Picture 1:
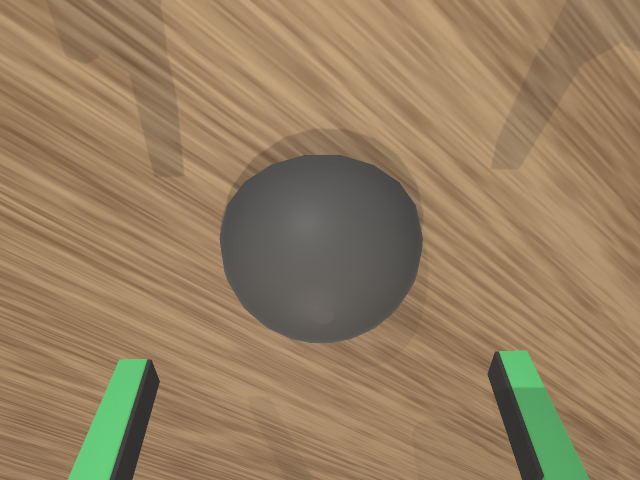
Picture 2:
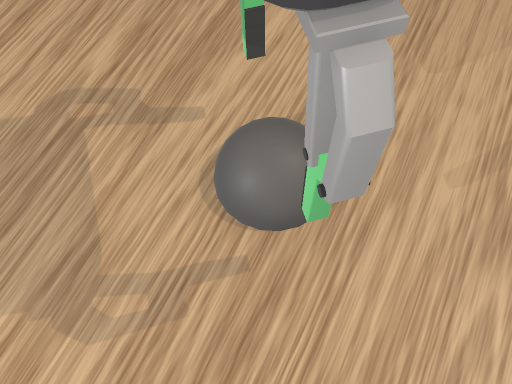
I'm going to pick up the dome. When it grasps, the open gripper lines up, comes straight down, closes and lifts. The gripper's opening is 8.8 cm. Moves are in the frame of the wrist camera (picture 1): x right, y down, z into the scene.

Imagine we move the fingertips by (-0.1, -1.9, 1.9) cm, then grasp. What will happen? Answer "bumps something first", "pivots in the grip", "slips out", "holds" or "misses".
slips out
